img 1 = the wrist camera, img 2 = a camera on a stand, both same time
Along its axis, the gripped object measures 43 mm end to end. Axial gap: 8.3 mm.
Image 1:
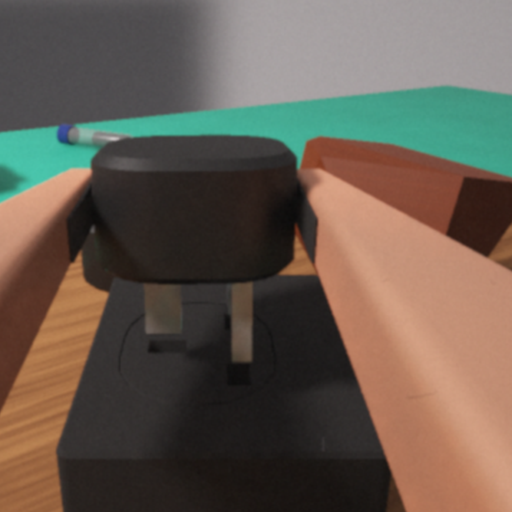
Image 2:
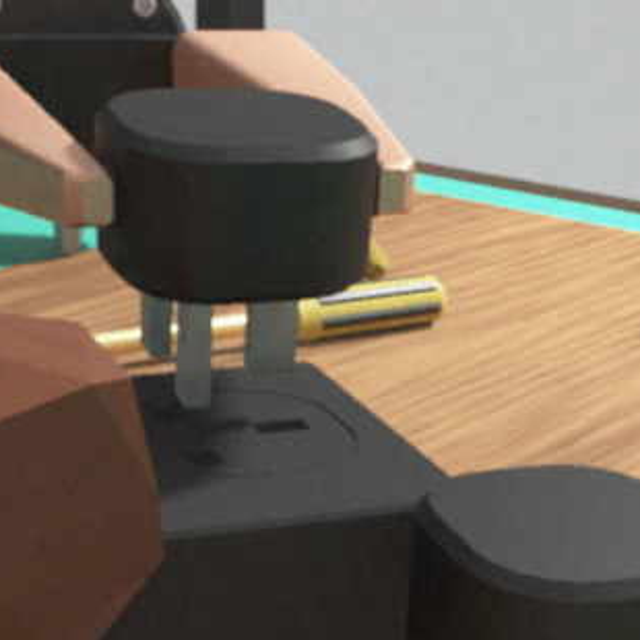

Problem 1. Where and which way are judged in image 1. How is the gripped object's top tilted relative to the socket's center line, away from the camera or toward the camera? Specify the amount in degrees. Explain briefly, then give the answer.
If it were straight, the gripped object would be seen about 57° from end-on
It's seen about 63° from end-on
Its top leans 63 - 57 = 6° away from the camera, so its lower end points toward the camera
Answer: 6° away

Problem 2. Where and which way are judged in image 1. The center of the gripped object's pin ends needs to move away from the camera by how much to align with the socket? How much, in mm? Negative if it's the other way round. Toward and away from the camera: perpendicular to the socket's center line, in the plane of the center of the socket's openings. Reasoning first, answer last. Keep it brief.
Image 1: lower end at (196, 331), socket at (197, 346)
Image 2: lower end at (227, 371), socket at (238, 430)
Let g be the gap along the axis, d the offset away from image 1's camera, and s the offset to the right in image 1
s ≈ -0.2 mm
In image 1 it looks 3.3 mm out along the axis: 0.83 g + 0.56 d = 3.3
In image 2 it looks 9.9 mm out along the axis: 0.94 g - 0.32 d - 0.11 s = 9.9
Solving: g = 8.3 mm, d = -6.4 mm
Answer: 6.4
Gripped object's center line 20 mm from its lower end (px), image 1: (196, 248)
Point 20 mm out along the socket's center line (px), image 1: (197, 273)
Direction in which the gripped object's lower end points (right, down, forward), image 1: [0.01, 0.97, 0.24]
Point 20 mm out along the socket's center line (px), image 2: (239, 314)
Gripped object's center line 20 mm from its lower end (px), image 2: (232, 258)
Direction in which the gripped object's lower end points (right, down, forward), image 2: [-0.09, 0.86, 0.51]
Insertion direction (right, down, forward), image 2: [-0.05, 0.90, 0.43]
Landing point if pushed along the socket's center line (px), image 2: (227, 417)
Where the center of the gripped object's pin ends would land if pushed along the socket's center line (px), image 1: (197, 362)

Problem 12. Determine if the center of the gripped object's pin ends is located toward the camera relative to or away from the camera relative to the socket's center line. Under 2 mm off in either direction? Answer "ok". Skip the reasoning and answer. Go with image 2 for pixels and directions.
Away

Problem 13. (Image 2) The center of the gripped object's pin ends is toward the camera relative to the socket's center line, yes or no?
No
